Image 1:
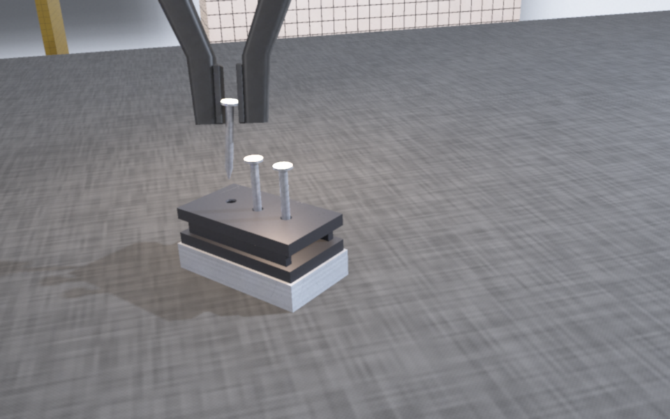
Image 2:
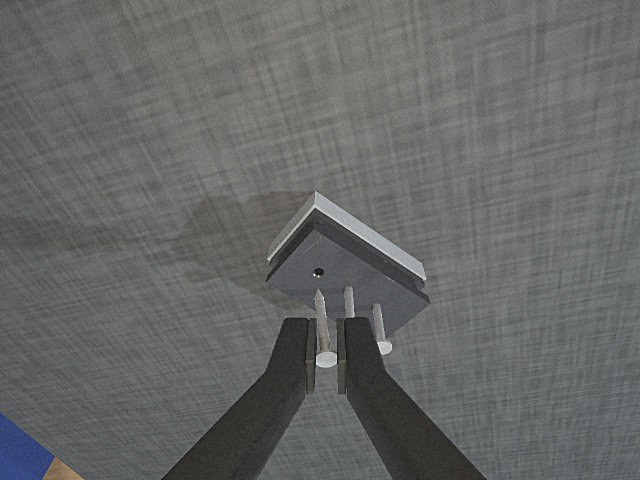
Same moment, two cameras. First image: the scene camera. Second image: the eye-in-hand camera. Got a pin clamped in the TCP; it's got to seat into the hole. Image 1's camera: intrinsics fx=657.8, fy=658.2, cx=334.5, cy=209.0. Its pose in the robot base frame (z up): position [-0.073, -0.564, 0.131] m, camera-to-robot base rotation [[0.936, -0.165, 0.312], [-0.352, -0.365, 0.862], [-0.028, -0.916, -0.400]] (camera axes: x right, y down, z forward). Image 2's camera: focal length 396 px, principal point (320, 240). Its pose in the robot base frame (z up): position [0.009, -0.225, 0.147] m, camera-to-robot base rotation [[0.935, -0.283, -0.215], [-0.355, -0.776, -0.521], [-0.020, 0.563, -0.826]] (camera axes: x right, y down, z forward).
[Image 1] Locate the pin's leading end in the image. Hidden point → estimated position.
(228, 179)
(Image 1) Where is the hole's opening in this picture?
(231, 201)
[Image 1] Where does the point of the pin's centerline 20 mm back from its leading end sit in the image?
(229, 131)
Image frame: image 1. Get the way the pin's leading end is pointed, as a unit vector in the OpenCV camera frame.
[-0.08, 0.91, 0.40]
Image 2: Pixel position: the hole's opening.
(318, 272)
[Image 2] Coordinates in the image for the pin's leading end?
(318, 289)
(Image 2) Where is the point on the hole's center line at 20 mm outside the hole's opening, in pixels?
(317, 309)
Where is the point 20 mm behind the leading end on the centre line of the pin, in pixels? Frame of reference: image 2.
(323, 329)
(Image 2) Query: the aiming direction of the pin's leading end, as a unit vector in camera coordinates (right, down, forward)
[-0.08, -0.56, 0.82]
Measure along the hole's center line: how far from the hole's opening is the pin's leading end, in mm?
9.6 mm
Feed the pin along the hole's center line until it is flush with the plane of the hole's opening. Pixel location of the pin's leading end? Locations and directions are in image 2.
(318, 272)
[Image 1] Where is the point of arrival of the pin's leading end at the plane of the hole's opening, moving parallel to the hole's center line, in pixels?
(231, 201)
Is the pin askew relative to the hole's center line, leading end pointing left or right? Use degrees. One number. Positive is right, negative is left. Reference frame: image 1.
-6
